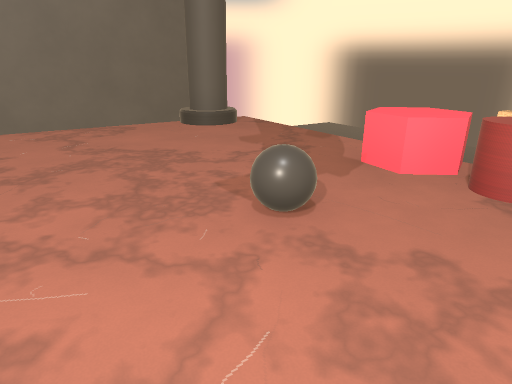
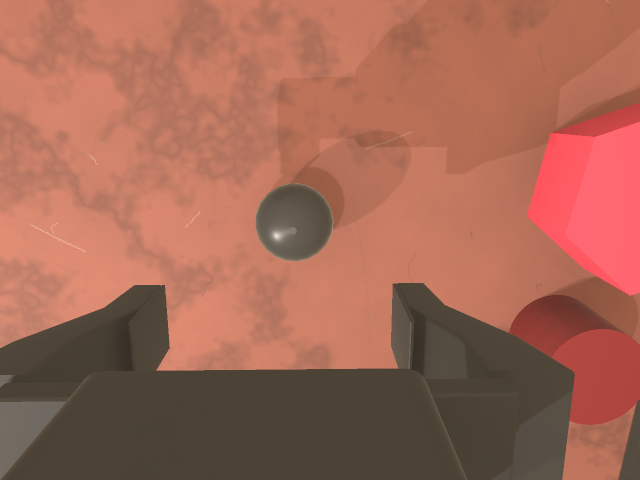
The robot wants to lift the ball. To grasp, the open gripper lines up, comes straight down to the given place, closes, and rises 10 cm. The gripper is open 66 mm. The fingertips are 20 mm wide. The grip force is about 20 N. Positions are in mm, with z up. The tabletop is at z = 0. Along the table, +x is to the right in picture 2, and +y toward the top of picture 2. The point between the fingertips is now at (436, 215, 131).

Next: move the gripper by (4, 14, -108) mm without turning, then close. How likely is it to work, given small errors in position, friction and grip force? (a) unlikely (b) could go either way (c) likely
c
